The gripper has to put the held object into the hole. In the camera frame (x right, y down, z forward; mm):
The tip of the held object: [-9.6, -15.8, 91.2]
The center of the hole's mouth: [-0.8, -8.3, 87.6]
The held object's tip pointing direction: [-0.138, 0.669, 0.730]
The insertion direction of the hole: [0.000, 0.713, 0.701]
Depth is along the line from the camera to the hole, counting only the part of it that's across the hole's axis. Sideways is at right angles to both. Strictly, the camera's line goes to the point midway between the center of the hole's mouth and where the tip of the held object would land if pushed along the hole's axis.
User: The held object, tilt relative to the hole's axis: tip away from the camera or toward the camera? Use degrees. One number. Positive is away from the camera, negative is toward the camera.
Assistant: 4
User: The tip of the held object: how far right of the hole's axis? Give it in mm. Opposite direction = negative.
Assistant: -8.2
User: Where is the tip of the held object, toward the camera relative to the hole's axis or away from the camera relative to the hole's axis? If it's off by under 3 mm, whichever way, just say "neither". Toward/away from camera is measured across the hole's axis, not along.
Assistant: away
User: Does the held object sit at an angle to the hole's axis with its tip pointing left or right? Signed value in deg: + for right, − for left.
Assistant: -8
